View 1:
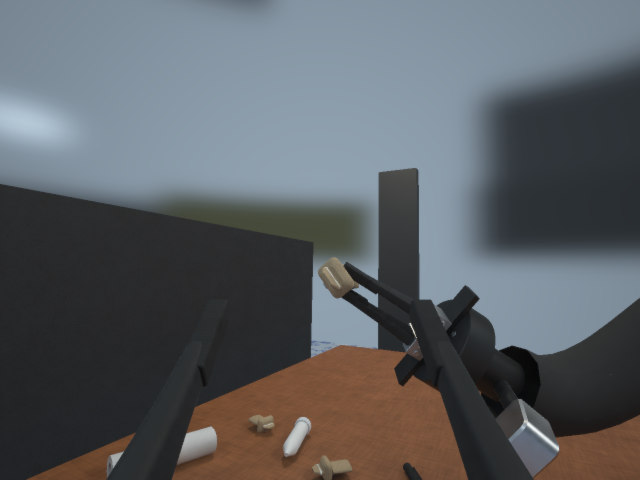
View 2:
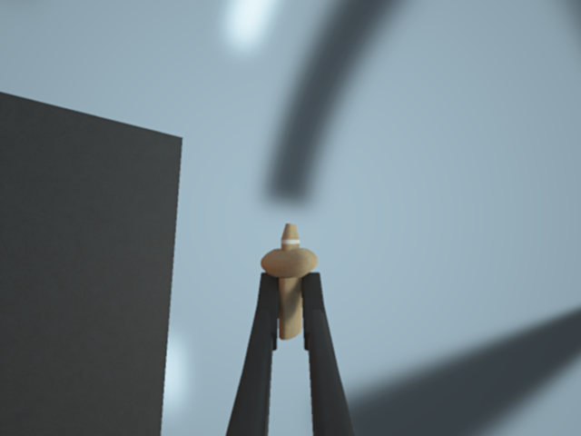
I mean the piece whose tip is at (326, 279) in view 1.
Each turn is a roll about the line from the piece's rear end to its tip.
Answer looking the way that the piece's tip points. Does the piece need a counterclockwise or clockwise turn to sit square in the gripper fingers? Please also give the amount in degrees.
Clockwise, 13.6°

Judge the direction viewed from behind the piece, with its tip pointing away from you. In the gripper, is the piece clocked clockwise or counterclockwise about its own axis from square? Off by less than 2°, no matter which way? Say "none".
Counterclockwise
